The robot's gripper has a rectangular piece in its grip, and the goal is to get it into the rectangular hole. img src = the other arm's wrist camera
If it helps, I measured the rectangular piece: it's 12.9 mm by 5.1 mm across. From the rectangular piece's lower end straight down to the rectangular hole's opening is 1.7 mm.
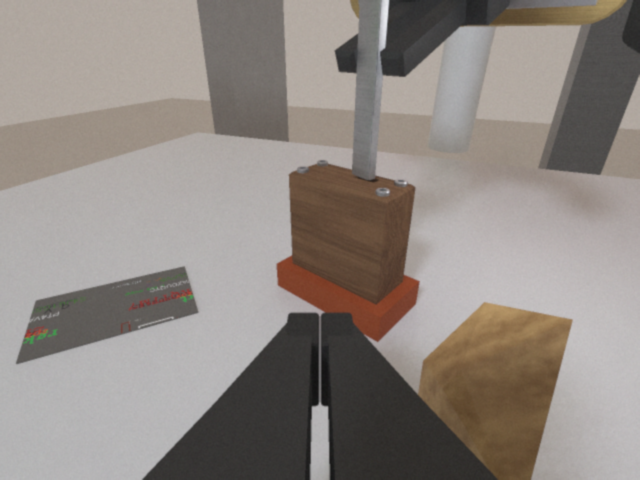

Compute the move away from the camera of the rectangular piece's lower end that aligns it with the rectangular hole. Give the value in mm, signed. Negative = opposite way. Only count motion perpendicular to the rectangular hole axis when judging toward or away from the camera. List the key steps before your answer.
Bottom at (363, 176), rectangular hole at (365, 178)
Gap along the axis ≈ 1.7 mm
Pushed straight in, it lands at (363, 179)
Its miss has a component of 1.2 px toward the camera
Scale that way ≈ 0.63 px/mm
Offset = 1.2 / 0.63 = 1.9 mm
=> 1.9
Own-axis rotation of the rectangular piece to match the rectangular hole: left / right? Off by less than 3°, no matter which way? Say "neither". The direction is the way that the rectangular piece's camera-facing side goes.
Right
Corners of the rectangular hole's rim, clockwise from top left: (352, 176), (358, 174), (379, 179), (373, 182)
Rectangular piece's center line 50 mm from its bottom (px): (369, 67)
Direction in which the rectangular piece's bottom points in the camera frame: [0.00, 0.88, 0.48]
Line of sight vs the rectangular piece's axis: 72°
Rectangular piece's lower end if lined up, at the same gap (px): (366, 174)
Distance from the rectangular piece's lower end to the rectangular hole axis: 2.4 mm
